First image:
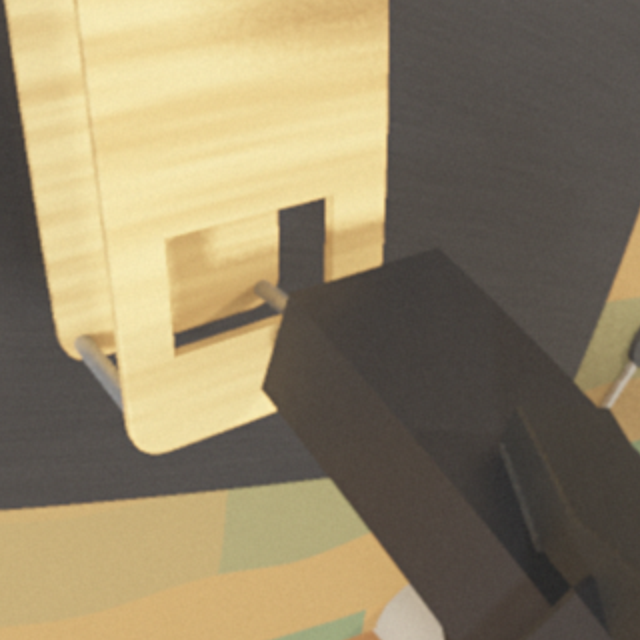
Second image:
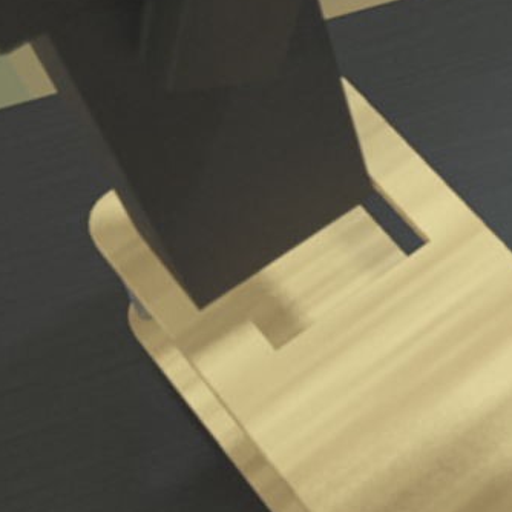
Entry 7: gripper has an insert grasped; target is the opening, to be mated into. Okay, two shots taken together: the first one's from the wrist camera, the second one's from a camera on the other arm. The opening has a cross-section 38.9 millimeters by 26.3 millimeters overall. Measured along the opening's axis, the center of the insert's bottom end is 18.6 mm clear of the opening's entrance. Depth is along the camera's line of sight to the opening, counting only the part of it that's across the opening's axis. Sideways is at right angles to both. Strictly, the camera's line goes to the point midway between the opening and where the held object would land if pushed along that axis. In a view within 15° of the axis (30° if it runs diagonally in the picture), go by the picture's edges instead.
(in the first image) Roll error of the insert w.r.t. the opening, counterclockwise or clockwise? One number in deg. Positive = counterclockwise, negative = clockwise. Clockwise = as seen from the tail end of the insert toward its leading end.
-3
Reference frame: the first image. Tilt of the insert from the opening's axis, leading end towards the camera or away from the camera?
Towards
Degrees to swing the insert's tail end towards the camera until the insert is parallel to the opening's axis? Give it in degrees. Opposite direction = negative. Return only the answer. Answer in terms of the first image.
+14
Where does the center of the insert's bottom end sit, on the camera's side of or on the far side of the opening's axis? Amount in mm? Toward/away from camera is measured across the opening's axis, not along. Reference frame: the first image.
Far side, 10.3 mm
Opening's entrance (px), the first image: (255, 274)
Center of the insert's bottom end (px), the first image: (351, 317)
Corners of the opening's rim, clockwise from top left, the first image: (164, 238), (333, 194), (331, 305), (174, 357)
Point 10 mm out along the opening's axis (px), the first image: (282, 294)
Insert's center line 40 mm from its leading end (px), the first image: (485, 469)
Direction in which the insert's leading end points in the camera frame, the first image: [-0.47, -0.68, 0.57]
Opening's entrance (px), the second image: (314, 248)
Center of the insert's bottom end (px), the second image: (253, 214)
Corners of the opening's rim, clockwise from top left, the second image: (196, 255), (349, 153), (431, 240), (276, 351)
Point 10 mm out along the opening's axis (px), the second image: (313, 222)
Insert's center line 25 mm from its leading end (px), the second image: (210, 112)
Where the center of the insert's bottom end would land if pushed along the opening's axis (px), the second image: (260, 262)
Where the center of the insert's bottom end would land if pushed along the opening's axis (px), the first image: (298, 279)
